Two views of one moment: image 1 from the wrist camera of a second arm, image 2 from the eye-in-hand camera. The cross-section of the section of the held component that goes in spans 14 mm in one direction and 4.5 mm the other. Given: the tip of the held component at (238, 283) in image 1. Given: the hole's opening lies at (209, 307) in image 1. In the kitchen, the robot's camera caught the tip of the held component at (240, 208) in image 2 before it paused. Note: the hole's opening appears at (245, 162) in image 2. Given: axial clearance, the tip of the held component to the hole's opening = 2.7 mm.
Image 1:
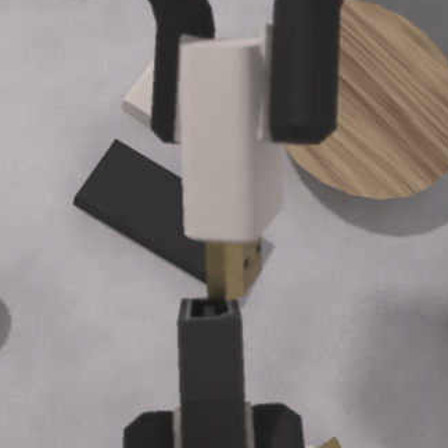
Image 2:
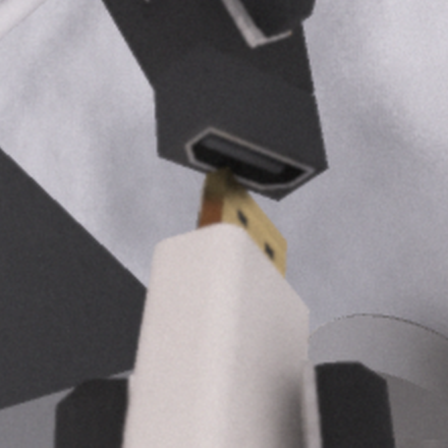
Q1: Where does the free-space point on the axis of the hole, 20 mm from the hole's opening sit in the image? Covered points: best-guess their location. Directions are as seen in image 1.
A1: (204, 163)
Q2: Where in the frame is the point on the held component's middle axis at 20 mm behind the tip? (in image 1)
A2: (234, 146)
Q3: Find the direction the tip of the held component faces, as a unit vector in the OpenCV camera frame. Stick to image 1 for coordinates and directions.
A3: [0.02, 0.99, 0.15]
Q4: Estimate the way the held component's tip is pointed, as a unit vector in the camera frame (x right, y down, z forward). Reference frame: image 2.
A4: [0.04, -0.62, 0.78]
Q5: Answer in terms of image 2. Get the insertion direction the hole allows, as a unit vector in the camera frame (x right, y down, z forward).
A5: [-0.13, -0.73, 0.67]
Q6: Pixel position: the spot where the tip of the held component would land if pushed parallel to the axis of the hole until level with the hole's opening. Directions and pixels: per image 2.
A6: (238, 187)
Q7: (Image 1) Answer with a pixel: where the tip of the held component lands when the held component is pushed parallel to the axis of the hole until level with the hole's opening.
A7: (238, 302)
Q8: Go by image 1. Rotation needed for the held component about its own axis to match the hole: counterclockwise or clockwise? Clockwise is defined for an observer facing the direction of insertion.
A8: Counterclockwise
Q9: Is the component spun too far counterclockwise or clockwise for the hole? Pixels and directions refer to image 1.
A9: Clockwise
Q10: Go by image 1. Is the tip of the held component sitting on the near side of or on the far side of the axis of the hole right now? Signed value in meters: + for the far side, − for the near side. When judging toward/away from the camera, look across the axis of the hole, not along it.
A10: 0.0028
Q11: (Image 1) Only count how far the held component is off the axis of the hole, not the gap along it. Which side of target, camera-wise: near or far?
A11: Far.
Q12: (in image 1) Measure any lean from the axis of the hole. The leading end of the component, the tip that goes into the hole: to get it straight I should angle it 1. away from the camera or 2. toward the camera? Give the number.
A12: 2
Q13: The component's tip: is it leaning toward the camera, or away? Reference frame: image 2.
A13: away
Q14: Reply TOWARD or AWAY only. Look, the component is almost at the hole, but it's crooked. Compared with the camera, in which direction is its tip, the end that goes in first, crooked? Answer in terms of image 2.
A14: AWAY
